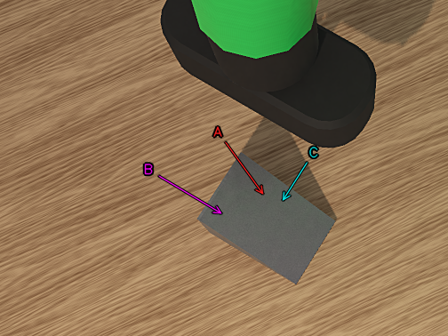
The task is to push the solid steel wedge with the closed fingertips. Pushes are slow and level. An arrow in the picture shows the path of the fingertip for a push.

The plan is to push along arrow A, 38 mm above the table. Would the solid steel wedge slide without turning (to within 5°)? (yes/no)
no
